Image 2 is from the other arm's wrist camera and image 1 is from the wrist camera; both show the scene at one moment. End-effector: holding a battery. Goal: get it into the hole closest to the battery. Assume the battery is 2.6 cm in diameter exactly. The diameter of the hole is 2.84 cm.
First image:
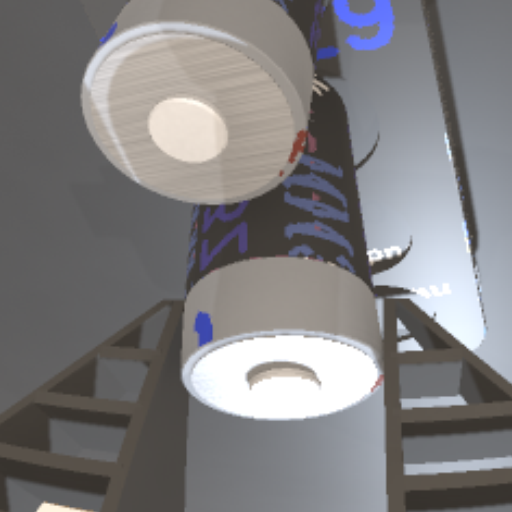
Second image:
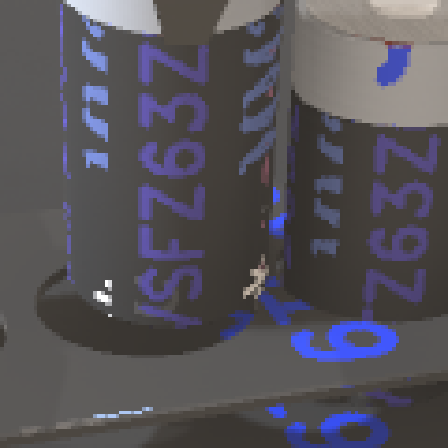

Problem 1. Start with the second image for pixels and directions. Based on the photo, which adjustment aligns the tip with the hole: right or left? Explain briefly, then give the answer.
Tip at (168, 270), hole at (145, 301)
Gap along the axis ≈ 2.0 mm
Pushed straight in, it lands at (168, 283)
Its miss has a component of 22.3 px right
Scale that way ≈ 7.73 px/mm
Offset = 22.3 / 7.73 = 2.9 mm
=> Left
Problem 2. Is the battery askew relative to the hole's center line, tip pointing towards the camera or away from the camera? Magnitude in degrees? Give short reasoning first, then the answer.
Tip at (168, 270)
20 mm back along its center line: (169, 135)
If it were straight, that would be at (169, 126)
The difference has a component of 7.6 px towards the camera
At about 3.16 px/mm, that's 7.6 / 3.16 = 2.4 mm
Its back end leans asin(2.4 / 20) = 7° that way, so its tip points away from the camera
=> Away, 7 degrees
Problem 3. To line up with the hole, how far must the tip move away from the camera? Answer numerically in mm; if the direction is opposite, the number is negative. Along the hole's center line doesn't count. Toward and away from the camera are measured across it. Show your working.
The second image: tip at (168, 270), hole at (145, 301)
The first image: tip at (275, 123), hole at (303, 129)
Let g be the gap along the axis, d the offset away from the second image's camera, and s the offset to the right in the second image
s ≈ 2.9 mm
In the second image it looks 4.0 mm out along the axis: 0.88 g + 0.47 d = 4.0
In the first image it looks -5.0 mm across the axis (right is positive): -0.99 d - 0.11 s = -5.0
Solving: g = 2.0 mm, d = 4.7 mm
=> -4.7
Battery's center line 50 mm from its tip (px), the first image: (284, 382)
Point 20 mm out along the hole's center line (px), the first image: (293, 211)
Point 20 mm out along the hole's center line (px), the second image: (146, 156)
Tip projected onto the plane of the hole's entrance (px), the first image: (277, 116)
